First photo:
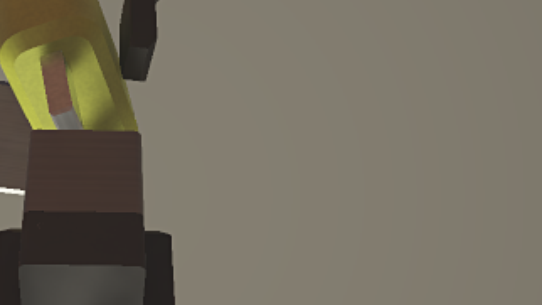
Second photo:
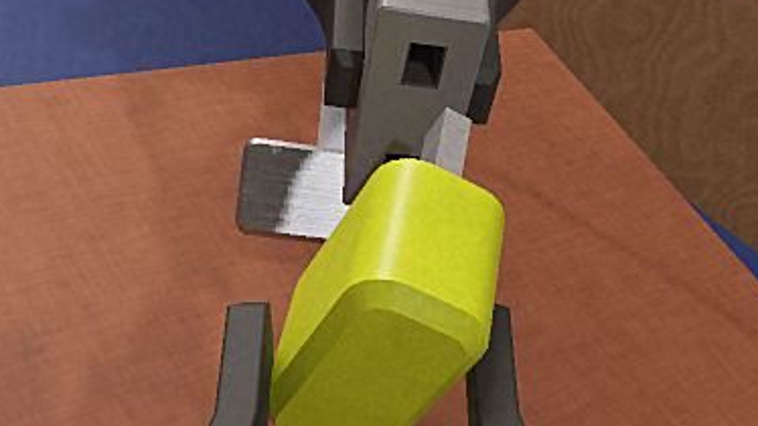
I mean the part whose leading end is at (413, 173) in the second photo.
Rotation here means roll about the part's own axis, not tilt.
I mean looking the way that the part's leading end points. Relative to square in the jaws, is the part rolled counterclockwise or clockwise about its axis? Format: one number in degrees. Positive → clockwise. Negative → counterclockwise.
26
